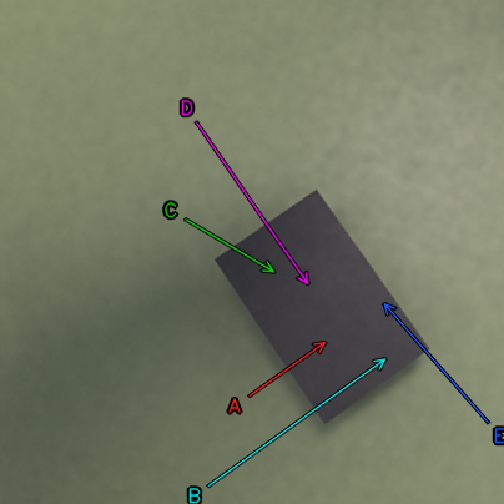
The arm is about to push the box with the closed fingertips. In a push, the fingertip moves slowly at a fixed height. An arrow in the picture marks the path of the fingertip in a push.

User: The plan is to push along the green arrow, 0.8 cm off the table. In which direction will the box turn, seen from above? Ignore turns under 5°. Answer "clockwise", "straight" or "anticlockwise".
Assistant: straight
